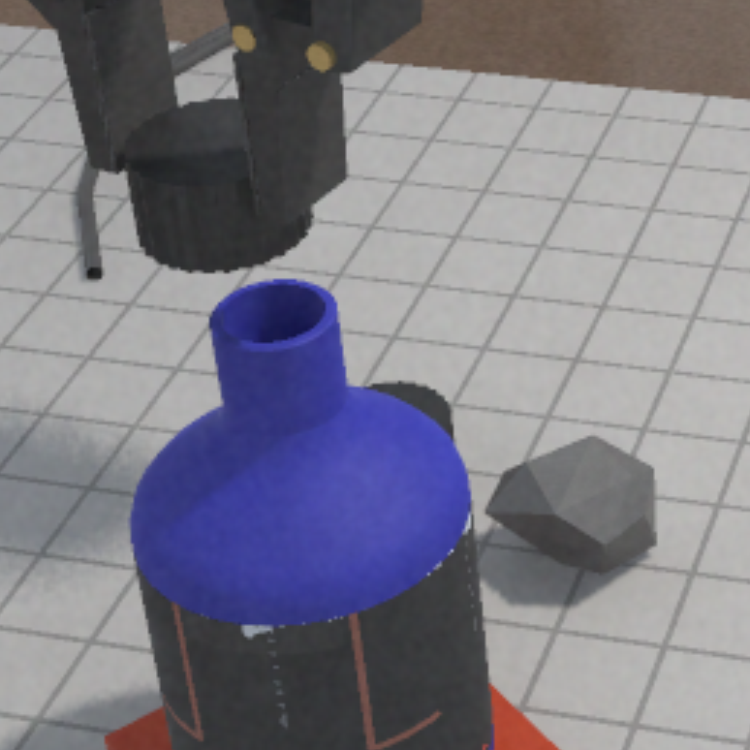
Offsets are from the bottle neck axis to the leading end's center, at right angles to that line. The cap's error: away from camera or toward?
Toward the camera.
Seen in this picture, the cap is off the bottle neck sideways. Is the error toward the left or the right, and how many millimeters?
Toward the left, 6.0 mm
